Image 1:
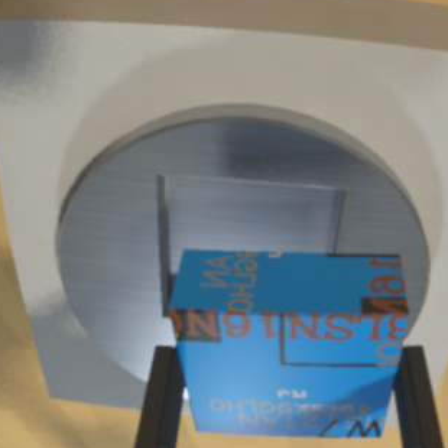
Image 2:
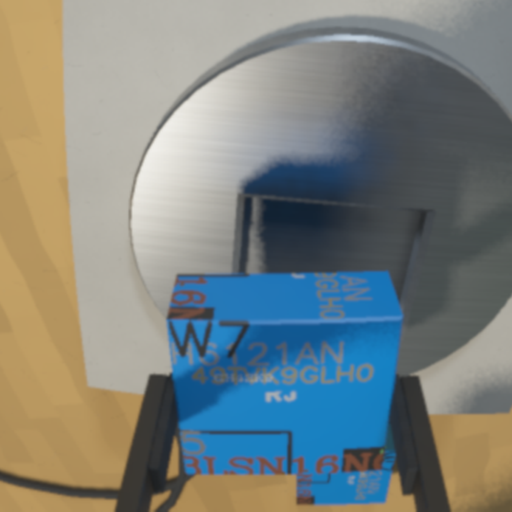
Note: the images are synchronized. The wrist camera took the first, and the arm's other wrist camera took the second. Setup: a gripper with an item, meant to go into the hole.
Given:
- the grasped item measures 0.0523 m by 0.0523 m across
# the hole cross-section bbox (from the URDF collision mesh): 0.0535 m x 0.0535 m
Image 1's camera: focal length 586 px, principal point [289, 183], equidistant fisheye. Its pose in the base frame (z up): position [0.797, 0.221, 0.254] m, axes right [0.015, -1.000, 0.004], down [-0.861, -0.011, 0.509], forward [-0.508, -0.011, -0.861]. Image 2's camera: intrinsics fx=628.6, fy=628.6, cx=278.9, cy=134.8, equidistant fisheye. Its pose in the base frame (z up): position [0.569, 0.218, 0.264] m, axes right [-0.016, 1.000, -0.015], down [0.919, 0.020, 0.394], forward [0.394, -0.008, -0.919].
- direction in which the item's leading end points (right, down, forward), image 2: [-0.02, -0.32, 0.95]
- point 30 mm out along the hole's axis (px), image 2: [330, 349]
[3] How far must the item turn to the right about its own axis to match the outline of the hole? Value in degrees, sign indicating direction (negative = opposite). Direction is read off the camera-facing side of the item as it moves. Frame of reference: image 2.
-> 5
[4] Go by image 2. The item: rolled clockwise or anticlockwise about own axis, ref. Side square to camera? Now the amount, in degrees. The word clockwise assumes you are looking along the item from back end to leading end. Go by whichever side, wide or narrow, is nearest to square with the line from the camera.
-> 2° clockwise
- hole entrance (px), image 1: [249, 259]
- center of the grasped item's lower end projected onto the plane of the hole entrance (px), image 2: [283, 288]
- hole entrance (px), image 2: [325, 283]
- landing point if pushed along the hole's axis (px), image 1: [290, 255]
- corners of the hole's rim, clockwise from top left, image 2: [243, 199], [428, 215], [393, 351], [233, 340]
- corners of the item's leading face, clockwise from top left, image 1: [186, 249], [396, 254], [375, 378], [206, 374]
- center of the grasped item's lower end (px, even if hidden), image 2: [282, 354]
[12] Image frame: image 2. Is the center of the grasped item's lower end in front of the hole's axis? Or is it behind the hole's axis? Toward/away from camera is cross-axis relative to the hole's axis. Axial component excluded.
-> behind
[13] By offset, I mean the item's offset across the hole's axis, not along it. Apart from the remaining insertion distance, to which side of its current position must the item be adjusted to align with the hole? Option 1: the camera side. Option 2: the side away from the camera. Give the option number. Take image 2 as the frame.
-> 1
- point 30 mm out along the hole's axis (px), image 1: [244, 327]
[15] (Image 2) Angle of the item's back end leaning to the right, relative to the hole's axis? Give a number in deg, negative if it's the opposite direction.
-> 2
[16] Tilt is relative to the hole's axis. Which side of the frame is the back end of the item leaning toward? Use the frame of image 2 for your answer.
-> Right
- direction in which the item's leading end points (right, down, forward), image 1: [0.04, -0.57, 0.82]
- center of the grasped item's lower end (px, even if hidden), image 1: [291, 322]
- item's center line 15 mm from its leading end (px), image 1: [289, 366]
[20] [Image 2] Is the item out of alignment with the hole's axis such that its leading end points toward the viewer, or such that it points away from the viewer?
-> away
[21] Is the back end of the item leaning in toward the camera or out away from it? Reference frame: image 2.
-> toward
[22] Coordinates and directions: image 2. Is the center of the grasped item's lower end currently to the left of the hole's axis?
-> yes
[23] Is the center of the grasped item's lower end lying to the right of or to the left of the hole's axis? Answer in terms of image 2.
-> left
